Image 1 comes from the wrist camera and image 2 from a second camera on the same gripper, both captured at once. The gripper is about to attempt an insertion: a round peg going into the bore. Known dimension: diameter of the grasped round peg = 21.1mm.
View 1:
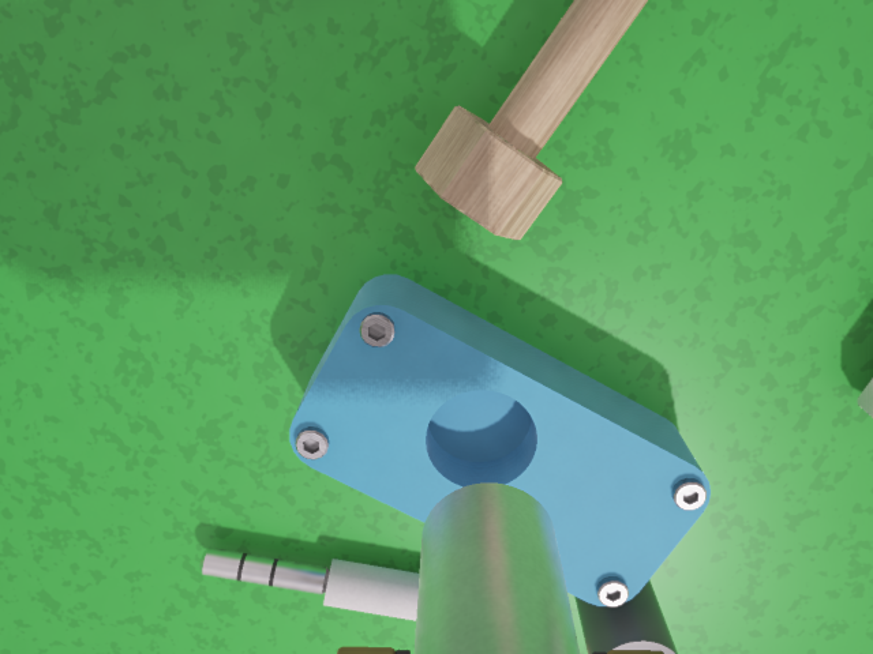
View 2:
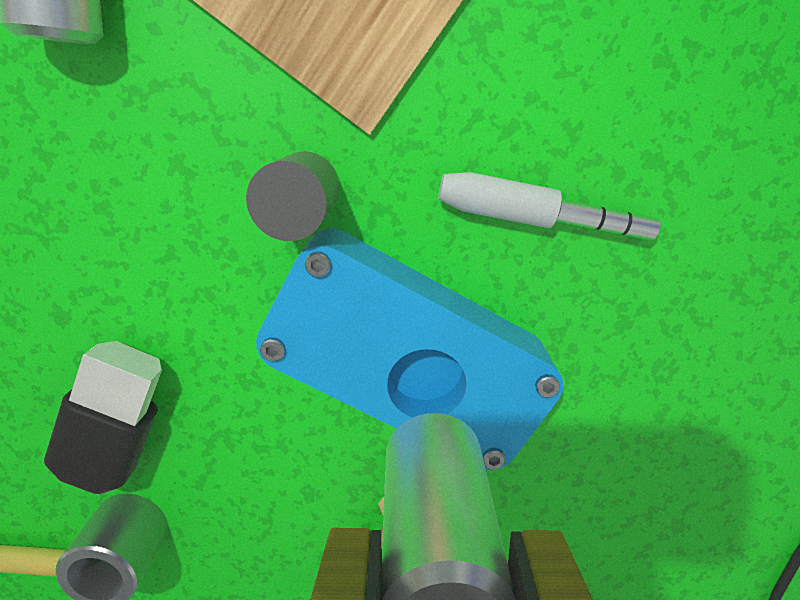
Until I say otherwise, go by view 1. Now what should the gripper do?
It's lined up and straight, so slide it straight in.
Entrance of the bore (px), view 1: x=481, y=441
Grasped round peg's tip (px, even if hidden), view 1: x=487, y=533
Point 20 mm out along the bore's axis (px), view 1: x=486, y=496
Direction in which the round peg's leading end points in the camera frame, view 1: [0.02, -0.34, 0.94]
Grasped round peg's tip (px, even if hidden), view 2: x=432, y=449
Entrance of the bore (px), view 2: x=426, y=385
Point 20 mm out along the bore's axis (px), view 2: x=429, y=425
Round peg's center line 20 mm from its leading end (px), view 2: x=438, y=511
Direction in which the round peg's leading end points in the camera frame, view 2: [0.00, -0.34, 0.94]
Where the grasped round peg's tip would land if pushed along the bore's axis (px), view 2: x=427, y=384
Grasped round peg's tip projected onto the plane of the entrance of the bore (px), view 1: x=480, y=442
